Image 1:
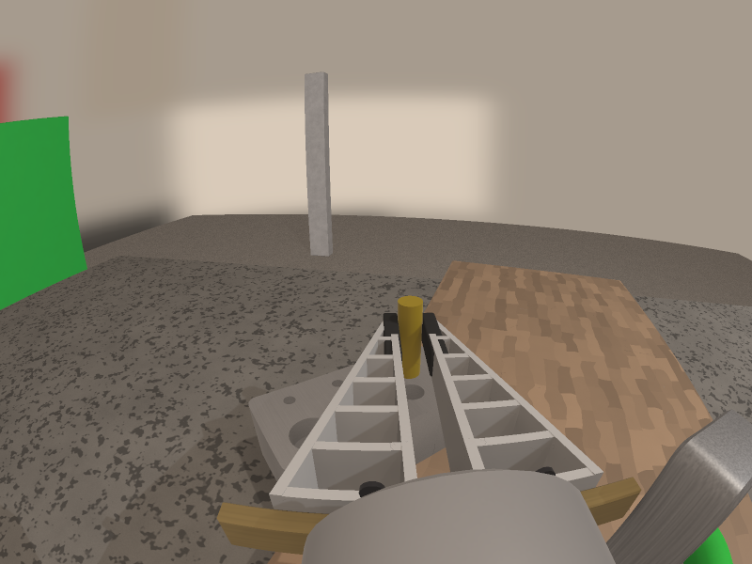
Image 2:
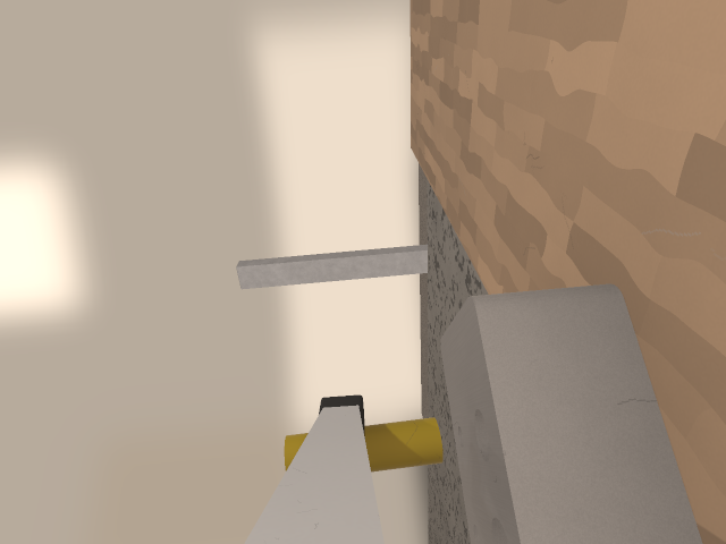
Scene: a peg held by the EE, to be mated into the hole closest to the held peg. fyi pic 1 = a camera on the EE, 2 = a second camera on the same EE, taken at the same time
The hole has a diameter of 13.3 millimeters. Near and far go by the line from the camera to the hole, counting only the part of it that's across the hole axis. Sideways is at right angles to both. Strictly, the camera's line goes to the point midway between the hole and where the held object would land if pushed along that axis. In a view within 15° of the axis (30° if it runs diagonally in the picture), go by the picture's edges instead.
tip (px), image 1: (408, 371)
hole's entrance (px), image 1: (411, 391)
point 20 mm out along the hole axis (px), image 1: (413, 360)
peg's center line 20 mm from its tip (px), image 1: (409, 339)
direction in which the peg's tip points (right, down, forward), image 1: [0.02, 0.92, 0.39]
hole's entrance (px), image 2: (481, 434)
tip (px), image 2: (437, 439)
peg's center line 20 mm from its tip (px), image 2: (364, 448)
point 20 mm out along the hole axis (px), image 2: (406, 441)
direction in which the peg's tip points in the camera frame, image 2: [0.99, -0.11, 0.04]
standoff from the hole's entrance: 11.4 mm
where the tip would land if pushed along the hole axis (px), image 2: (478, 436)
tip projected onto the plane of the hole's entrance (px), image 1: (407, 389)
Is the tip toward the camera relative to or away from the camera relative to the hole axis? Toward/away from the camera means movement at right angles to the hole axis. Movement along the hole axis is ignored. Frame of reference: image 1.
away
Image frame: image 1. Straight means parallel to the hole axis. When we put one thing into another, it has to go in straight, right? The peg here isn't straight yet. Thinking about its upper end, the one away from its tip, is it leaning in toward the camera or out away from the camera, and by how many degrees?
In toward the camera, 2 degrees.
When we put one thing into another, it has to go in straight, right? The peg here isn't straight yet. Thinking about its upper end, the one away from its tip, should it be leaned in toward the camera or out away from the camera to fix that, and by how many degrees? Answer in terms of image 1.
Out away from the camera, 2 degrees.
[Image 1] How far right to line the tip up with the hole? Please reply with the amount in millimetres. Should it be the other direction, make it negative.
2.3
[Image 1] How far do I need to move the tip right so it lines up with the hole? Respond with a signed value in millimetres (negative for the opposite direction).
2.3
